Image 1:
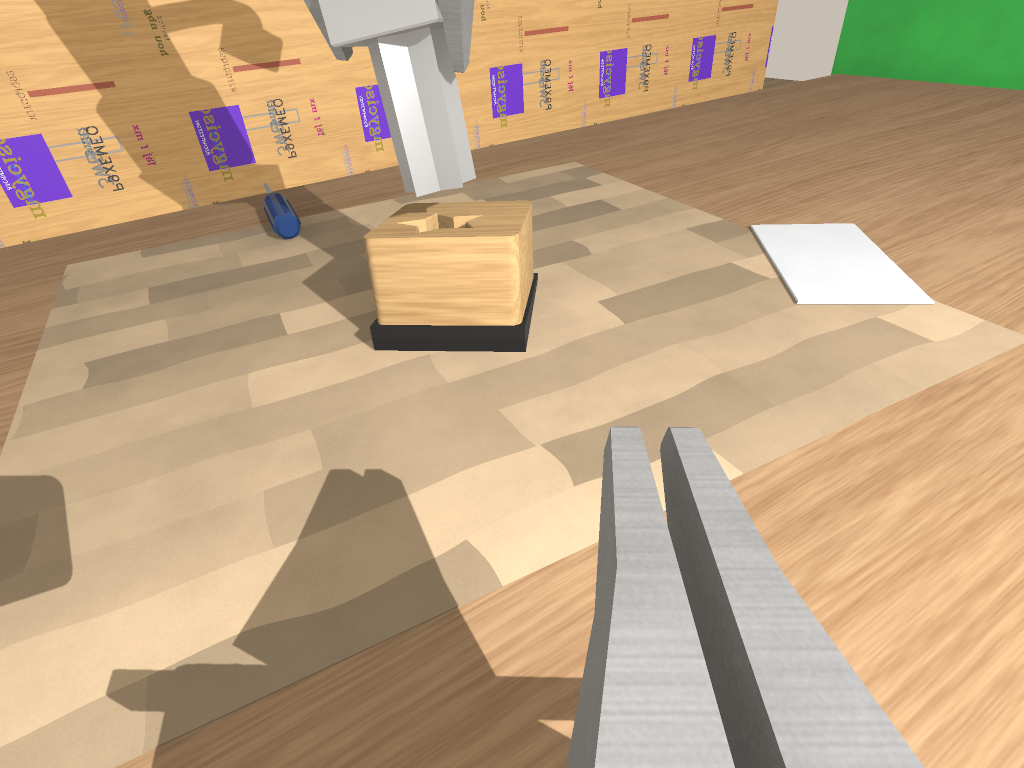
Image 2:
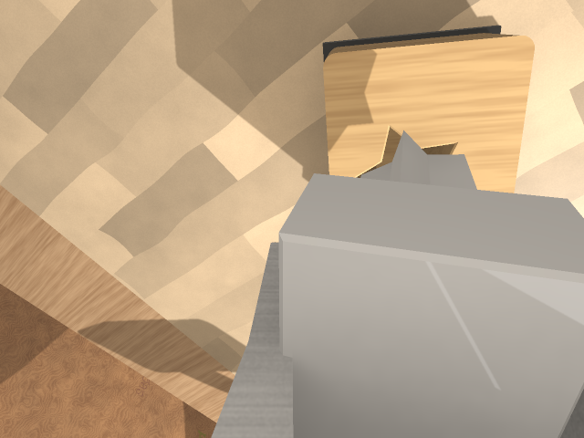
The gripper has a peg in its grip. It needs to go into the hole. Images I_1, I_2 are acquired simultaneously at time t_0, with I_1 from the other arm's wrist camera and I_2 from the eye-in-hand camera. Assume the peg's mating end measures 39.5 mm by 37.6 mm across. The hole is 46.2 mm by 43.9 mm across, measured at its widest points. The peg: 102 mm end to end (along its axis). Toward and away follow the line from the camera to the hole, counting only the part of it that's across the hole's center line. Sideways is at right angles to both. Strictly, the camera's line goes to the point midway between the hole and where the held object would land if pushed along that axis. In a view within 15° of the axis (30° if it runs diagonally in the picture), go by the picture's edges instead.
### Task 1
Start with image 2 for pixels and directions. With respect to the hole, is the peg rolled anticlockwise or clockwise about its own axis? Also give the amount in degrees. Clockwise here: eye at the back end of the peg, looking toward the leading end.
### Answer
6° clockwise
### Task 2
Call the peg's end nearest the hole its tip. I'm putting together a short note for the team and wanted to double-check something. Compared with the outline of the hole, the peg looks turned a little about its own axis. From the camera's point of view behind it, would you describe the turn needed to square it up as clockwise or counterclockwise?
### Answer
Counterclockwise
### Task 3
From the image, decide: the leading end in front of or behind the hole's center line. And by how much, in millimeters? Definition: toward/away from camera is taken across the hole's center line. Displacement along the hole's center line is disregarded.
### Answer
5 mm in front
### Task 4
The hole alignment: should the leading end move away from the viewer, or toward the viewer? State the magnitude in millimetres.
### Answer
5 mm away
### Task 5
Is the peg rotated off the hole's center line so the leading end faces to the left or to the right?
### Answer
right
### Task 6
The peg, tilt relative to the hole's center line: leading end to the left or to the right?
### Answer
right
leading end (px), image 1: (440, 187)
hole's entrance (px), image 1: (441, 222)
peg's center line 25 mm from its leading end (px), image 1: (429, 137)
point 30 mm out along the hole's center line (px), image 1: (435, 163)
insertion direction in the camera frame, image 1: [0.05, 0.87, 0.49]
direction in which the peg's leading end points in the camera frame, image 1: [0.18, 0.86, 0.48]
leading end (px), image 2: (413, 180)
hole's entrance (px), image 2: (406, 178)
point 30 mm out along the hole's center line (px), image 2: (417, 204)
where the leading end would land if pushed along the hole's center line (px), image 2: (407, 166)
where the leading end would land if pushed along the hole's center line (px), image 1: (443, 219)
